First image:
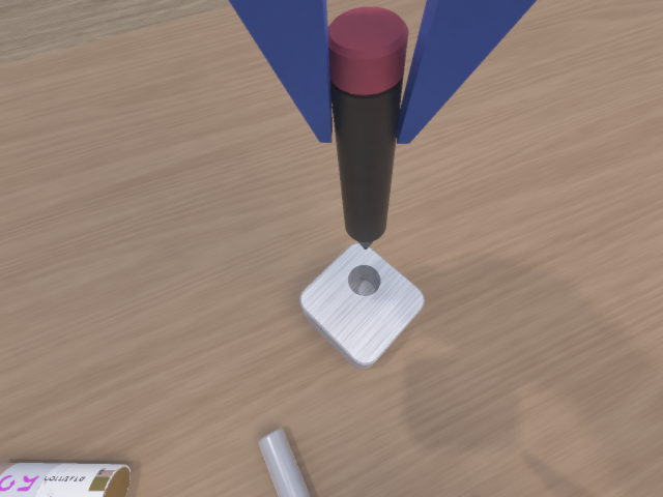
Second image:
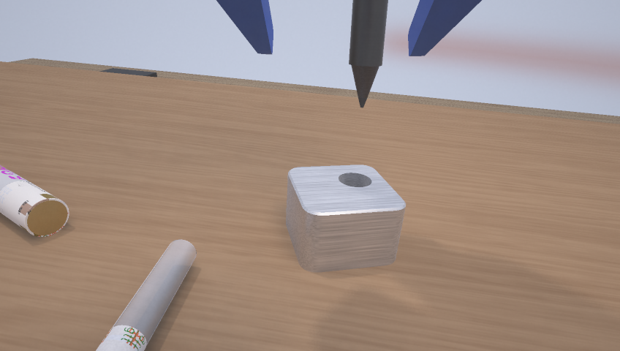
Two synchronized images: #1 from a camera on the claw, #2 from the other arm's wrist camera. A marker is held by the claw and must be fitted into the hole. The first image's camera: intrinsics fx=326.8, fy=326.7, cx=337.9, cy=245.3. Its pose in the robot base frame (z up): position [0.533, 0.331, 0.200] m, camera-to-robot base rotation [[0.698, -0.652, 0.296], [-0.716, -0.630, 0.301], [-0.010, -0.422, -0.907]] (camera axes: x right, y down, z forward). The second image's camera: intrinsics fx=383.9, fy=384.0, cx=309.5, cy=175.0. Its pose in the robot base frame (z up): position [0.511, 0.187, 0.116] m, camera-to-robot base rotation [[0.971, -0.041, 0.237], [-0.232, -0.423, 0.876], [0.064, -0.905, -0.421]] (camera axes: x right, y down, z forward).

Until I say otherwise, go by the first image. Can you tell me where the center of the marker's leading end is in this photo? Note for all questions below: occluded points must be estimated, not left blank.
(365, 248)
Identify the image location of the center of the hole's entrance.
(364, 280)
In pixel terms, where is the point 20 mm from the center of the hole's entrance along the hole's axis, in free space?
(366, 267)
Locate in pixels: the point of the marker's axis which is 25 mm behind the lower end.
(365, 218)
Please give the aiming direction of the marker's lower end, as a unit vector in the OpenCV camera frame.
[0.07, 0.45, 0.89]
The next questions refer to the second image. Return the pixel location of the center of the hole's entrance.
(355, 179)
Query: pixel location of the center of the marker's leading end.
(361, 107)
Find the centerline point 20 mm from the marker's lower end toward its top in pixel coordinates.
(365, 66)
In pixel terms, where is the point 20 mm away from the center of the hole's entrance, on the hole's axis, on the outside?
(359, 145)
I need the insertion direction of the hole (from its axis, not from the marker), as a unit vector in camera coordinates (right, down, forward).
[-0.06, 0.90, 0.42]
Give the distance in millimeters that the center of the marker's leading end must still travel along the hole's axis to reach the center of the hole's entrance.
39.5 mm
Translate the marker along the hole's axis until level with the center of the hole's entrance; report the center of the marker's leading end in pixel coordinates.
(353, 177)
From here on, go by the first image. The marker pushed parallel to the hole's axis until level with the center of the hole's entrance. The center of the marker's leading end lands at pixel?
(360, 277)
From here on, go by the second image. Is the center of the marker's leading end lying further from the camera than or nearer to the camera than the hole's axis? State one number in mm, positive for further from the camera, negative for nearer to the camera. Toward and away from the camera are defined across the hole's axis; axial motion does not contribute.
2.1
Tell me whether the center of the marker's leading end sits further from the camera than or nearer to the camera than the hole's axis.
Further
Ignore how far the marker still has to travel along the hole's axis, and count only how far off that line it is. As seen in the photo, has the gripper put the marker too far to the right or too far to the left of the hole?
It has put it too far to the left.
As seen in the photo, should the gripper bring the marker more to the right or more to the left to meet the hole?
It should bring it more to the right.
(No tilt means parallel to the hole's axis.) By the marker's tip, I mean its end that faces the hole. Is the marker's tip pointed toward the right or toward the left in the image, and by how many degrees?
Toward the right, 2°
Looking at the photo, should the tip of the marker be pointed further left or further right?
It should be pointed further left.
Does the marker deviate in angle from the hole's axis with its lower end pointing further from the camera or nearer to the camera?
Nearer
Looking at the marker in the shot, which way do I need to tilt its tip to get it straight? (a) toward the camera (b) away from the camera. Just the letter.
b
